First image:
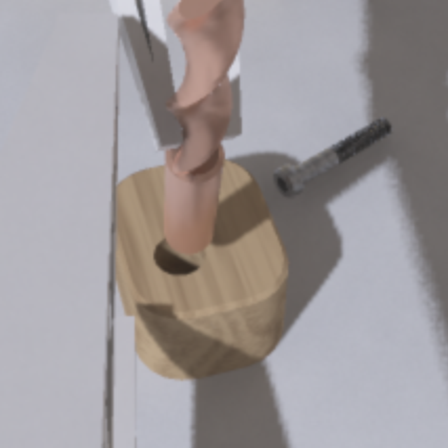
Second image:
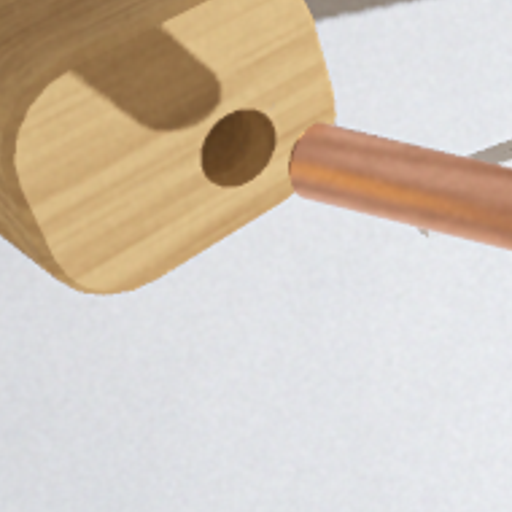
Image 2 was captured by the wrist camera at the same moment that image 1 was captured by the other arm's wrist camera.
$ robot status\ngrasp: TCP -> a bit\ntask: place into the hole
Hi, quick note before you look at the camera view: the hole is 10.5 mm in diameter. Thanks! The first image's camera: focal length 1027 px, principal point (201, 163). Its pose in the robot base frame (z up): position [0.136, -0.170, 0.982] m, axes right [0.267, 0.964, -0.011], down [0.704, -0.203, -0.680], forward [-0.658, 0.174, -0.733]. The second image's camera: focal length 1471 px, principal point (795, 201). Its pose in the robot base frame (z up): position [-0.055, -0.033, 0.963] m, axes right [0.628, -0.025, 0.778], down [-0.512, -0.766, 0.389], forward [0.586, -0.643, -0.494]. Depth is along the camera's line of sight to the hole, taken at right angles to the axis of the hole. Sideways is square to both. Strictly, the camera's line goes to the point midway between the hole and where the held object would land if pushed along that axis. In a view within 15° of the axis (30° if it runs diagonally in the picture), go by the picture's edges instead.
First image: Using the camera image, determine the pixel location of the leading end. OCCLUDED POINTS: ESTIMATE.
(188, 232)

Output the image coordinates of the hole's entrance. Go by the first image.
(179, 254)

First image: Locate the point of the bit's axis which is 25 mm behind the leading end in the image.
(192, 185)

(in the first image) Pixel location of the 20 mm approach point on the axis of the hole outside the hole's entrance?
(176, 189)

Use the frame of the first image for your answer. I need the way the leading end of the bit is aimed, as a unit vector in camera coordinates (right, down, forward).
[-0.04, 0.38, 0.92]

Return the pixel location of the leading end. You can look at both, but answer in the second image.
(307, 159)

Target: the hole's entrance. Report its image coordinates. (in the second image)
(239, 148)

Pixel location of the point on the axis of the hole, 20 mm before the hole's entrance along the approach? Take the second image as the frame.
(340, 212)

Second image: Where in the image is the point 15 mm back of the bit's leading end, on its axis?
(418, 186)

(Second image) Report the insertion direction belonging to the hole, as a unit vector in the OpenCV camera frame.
[-0.78, -0.39, 0.49]

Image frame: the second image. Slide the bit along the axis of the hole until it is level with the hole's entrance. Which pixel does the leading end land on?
(256, 127)

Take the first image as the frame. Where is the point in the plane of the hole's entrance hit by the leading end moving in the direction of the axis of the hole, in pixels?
(190, 264)

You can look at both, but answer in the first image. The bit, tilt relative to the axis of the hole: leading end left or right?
left

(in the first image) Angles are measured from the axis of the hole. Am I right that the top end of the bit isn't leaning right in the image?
No

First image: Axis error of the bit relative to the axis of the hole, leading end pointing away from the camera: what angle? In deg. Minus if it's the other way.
20.6

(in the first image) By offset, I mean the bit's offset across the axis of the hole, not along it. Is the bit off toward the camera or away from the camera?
toward the camera

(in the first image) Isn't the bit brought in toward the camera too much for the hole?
Yes
